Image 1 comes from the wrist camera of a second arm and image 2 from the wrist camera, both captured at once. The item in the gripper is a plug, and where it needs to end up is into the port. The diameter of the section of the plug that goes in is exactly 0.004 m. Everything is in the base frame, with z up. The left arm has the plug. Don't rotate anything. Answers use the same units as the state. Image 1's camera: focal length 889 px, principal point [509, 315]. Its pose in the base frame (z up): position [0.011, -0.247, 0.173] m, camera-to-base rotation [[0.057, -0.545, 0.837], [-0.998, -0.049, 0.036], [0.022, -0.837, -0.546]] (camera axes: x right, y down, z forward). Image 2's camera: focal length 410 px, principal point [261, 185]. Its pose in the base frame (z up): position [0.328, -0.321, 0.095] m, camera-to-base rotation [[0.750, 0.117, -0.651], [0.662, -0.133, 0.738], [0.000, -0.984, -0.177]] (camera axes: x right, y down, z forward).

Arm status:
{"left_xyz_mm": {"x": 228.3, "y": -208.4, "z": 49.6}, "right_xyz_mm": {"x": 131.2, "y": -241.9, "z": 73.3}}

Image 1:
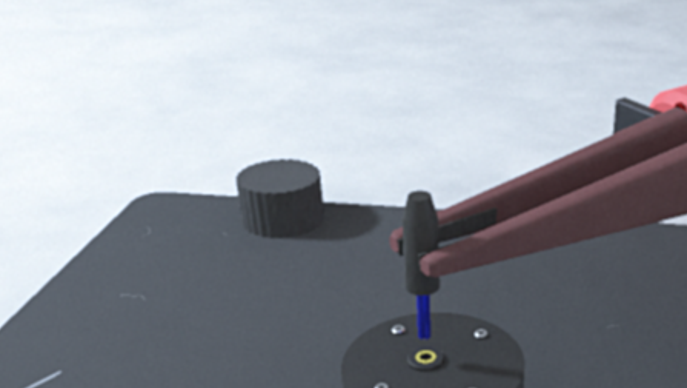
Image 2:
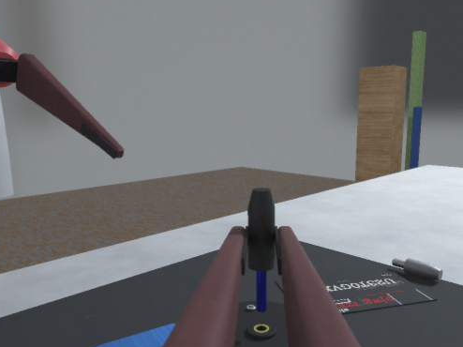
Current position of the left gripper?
{"x": 228.3, "y": -208.4, "z": 49.6}
